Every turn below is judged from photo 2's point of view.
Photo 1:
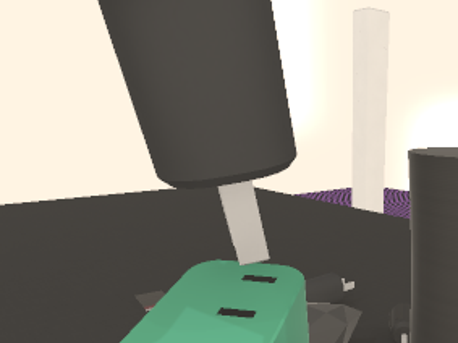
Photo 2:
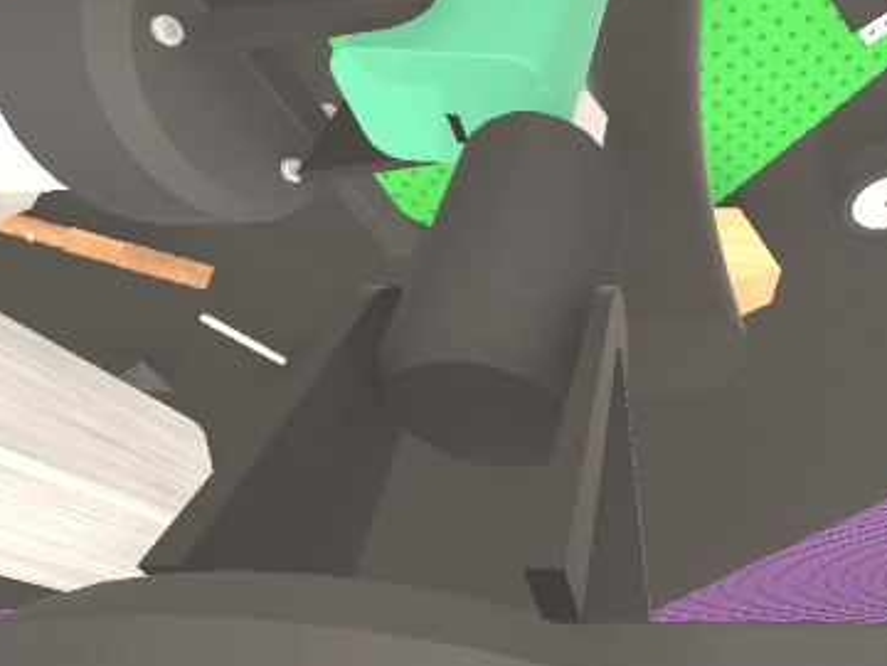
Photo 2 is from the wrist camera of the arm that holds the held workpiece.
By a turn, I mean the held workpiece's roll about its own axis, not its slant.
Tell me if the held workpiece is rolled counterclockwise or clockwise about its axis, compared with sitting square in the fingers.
counterclockwise
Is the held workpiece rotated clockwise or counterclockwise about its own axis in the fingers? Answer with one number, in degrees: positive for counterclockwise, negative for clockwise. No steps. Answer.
29
